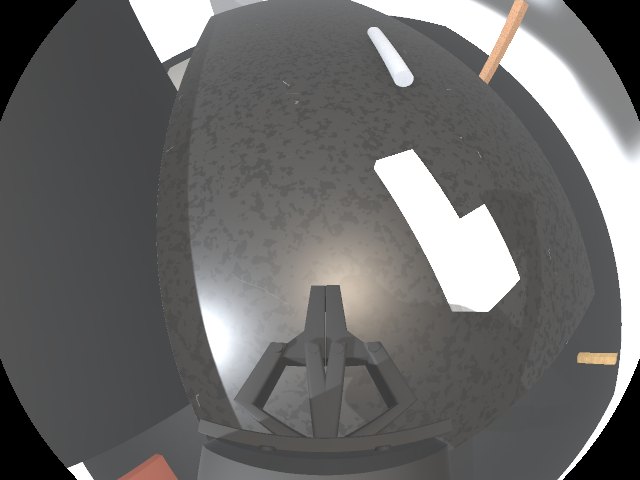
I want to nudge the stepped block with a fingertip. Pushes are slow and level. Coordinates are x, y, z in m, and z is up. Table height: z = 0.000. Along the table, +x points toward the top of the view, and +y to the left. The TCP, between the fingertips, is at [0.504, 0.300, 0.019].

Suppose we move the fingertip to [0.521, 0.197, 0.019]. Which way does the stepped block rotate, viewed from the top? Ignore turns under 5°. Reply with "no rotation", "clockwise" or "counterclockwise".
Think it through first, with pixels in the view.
The push goes from [325, 291] to [475, 257].
In the view, it goes mostly right.
The center of mass is at [457, 242].
The push's line passes below the center of mass.
Pushing right, below the center of mass, turns it counterclockwise.
Answer: counterclockwise
